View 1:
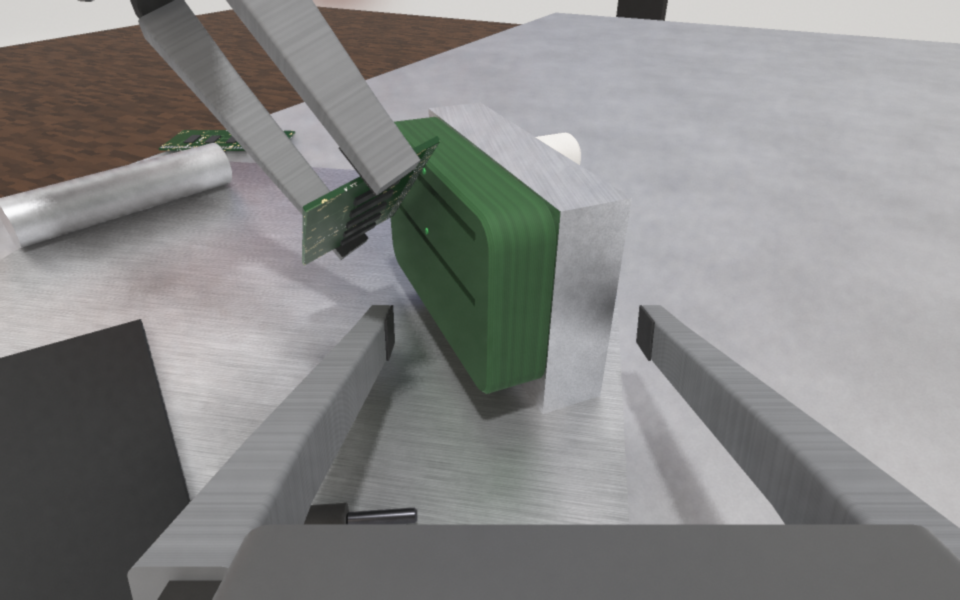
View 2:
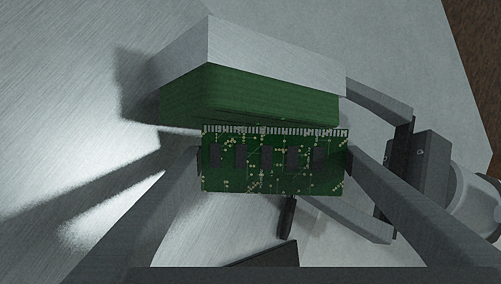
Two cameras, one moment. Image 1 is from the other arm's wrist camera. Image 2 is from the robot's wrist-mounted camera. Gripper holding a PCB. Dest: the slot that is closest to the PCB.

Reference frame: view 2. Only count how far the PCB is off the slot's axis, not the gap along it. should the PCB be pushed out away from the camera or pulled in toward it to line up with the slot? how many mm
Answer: pushed out away from the camera, 1.1 mm
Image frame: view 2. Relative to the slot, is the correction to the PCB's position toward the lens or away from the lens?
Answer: Away from the lens
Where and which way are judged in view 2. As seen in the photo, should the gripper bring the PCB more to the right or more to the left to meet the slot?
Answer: It should bring it more to the right.
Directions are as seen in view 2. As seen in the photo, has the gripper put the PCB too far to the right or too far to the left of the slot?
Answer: It has put it too far to the left.
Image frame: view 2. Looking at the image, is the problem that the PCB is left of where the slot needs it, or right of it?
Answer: It's left of it.
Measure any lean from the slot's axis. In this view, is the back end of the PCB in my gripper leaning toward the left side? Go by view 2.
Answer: Yes
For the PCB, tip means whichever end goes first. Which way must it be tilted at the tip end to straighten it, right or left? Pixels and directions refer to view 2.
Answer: left
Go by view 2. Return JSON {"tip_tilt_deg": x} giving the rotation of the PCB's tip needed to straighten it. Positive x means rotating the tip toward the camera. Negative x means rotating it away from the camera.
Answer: {"tip_tilt_deg": -18}
